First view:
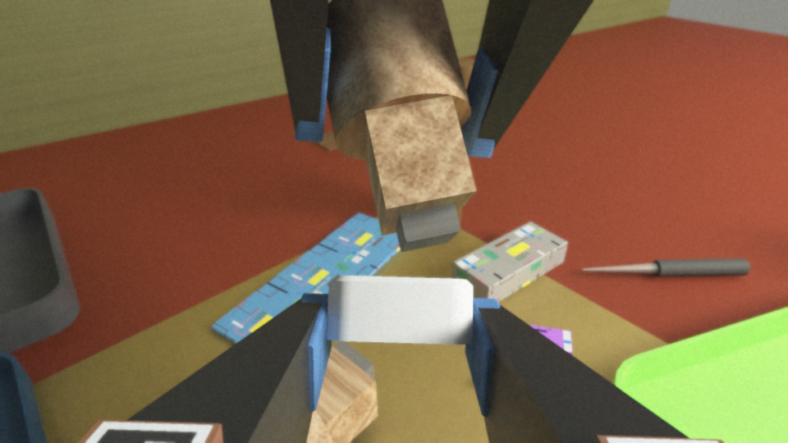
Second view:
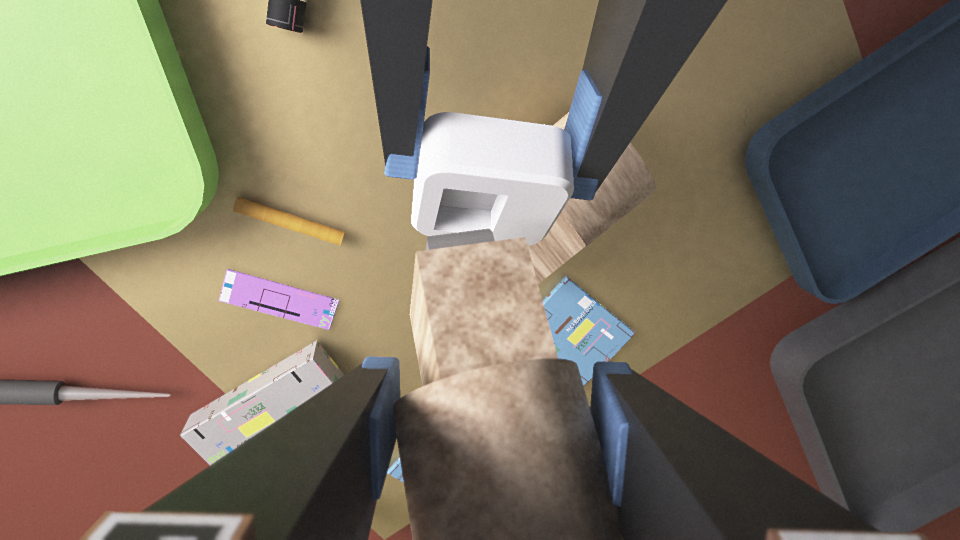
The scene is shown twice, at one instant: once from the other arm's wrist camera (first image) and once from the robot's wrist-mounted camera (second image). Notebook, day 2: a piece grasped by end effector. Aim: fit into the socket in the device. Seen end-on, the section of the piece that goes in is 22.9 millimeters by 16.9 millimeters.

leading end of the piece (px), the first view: (428, 242)
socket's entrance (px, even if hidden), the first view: (416, 282)
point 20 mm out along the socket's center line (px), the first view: (417, 220)
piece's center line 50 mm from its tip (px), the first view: (396, 100)
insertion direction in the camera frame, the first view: [-0.03, 0.98, -0.19]
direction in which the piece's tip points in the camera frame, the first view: [0.21, 0.96, -0.19]
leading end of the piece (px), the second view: (454, 250)
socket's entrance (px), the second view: (468, 213)
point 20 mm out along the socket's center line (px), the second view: (466, 278)
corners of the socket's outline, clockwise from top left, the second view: (443, 188), (508, 195), (490, 235), (433, 229)
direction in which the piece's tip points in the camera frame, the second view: [-0.21, -0.91, 0.37]
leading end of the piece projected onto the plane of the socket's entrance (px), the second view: (456, 209)
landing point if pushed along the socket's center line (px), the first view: (428, 282)

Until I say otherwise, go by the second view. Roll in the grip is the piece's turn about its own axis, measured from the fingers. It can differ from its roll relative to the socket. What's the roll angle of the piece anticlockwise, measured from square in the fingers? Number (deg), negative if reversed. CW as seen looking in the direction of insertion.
-8

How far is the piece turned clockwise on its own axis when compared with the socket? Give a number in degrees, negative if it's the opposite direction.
-2

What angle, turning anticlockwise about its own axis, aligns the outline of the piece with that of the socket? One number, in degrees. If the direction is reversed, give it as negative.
-2

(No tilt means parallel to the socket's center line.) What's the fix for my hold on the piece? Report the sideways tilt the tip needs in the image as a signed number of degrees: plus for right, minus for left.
13°

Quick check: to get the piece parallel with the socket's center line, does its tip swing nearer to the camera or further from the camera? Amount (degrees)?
further, 2°

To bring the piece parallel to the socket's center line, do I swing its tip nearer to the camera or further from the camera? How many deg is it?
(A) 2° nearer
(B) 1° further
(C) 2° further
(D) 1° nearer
C

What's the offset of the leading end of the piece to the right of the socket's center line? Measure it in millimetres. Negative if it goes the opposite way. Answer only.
-3.6

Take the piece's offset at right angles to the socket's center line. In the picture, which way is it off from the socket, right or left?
left
